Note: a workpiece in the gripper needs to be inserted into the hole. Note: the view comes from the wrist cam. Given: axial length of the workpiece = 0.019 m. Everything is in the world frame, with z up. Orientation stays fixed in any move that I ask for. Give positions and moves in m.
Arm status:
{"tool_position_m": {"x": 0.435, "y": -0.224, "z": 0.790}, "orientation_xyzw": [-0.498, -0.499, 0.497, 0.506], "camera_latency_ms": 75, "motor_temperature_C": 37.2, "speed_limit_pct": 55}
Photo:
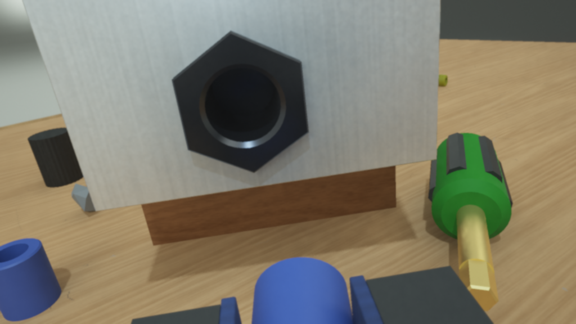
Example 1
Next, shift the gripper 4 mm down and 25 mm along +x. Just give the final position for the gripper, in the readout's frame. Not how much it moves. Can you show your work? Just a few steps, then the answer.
Now at {"x": 0.435, "y": -0.224, "z": 0.790}
Move by {"x": 0.025, "y": 0.000, "z": -0.004}
x: 0.435 + 0.025 = 0.460
y: -0.224 + 0.000 = -0.224
z: 0.790 - 0.004 = 0.786
So: {"x": 0.460, "y": -0.224, "z": 0.786}
